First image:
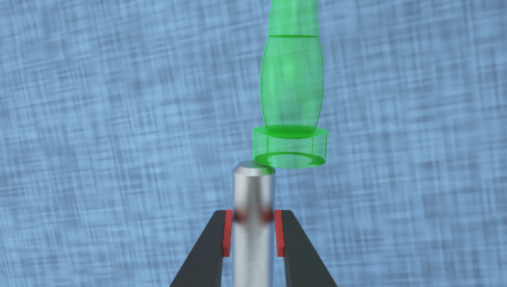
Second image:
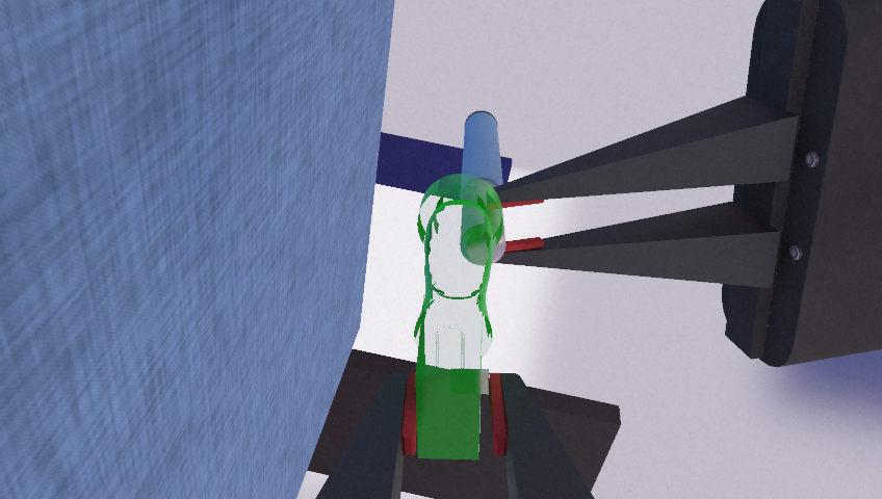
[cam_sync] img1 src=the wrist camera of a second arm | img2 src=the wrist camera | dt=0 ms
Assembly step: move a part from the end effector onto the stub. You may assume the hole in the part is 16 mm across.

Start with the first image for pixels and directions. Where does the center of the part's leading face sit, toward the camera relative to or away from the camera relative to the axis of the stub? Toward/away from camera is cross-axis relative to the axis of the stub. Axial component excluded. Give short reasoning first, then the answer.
The first image: leading end at (289, 159), stub at (254, 164)
The second image: leading end at (460, 212), stub at (482, 247)
Let g be the gap along the axis, d the offset away from the first image's camera, and s the offset to the right in the first image
s ≈ 12.1 mm
In the first image it looks 1.8 mm out along the axis: 0.97 g + 0.25 d - 0.01 s = 1.8
In the second image it looks -6.7 mm across the axis (right is positive): -1.0 d + 0.03 s = -6.7
Solving: g = 0.2 mm, d = 7.1 mm
So: Away
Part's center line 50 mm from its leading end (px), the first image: (293, 10)
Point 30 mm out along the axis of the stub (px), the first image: (255, 73)
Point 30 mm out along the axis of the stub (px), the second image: (483, 291)
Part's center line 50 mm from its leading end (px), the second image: (456, 286)
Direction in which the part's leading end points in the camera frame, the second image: [0.05, -0.41, 0.91]
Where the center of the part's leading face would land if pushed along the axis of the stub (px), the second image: (460, 212)
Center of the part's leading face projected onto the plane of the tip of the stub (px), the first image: (289, 160)
